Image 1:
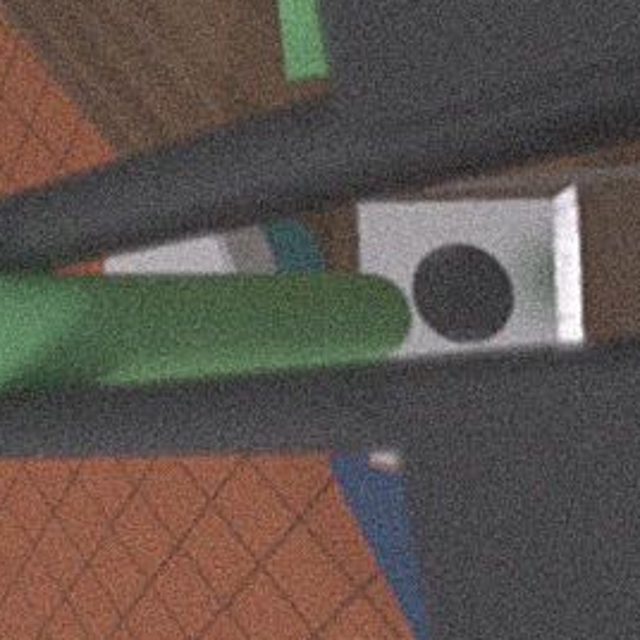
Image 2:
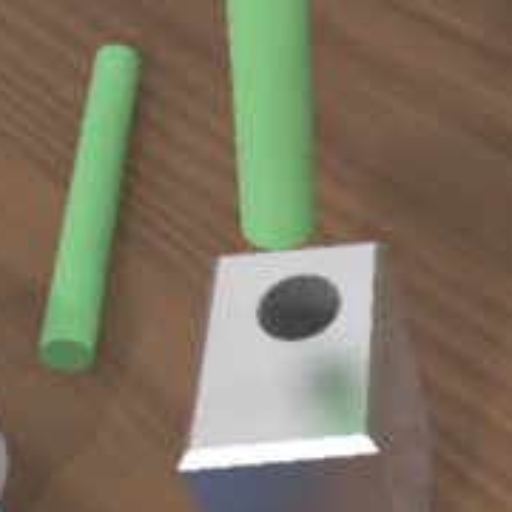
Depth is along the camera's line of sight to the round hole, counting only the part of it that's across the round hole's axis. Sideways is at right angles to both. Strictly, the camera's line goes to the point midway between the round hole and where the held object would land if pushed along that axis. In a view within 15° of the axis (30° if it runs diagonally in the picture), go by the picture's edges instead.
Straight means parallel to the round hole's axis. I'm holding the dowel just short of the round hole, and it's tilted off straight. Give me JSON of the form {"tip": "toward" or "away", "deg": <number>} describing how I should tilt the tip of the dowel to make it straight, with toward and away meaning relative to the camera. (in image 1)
{"tip": "toward", "deg": 11}
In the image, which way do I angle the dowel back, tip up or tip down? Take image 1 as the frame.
Tip up
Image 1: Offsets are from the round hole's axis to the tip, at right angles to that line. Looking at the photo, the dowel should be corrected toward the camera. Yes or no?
No
